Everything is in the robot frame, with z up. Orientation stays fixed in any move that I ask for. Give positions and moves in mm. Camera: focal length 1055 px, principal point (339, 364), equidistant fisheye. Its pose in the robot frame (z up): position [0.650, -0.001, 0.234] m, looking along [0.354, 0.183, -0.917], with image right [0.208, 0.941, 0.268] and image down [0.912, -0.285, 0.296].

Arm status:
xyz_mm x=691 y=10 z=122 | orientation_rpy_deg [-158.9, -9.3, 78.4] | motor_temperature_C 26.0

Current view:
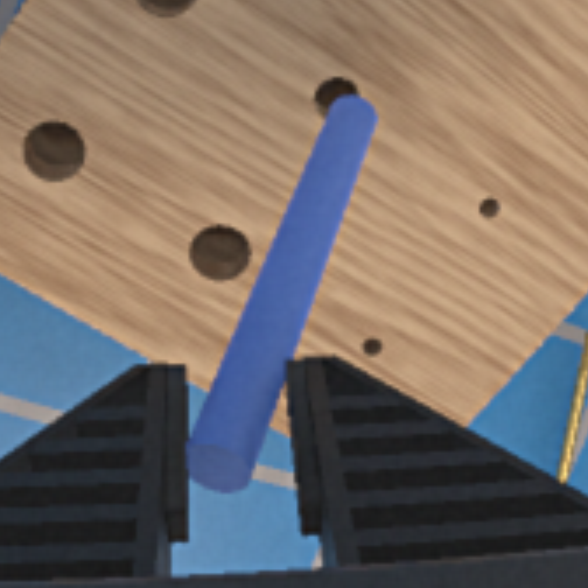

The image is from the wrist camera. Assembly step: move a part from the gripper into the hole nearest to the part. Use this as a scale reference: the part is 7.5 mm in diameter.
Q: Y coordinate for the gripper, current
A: 10
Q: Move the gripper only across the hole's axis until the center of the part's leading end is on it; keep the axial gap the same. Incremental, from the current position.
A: x=1 y=-1 z=0
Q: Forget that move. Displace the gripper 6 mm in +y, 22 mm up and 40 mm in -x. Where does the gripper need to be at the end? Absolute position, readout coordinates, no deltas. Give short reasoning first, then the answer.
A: Now at x=691 y=10 z=122
Move by x=-40 y=6 z=22
x: 691 - 40 = 651
y: 10 + 6 = 16
z: 122 + 22 = 144
Final answer: x=651 y=16 z=144
